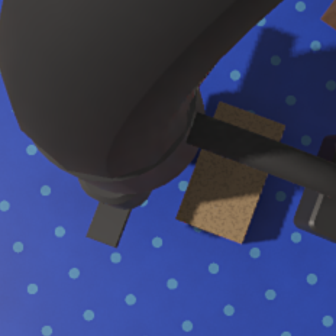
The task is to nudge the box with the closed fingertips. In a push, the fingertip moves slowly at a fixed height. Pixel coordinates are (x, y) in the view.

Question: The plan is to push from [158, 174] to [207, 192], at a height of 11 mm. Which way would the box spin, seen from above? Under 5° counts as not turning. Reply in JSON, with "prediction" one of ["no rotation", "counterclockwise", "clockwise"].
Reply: {"prediction": "counterclockwise"}
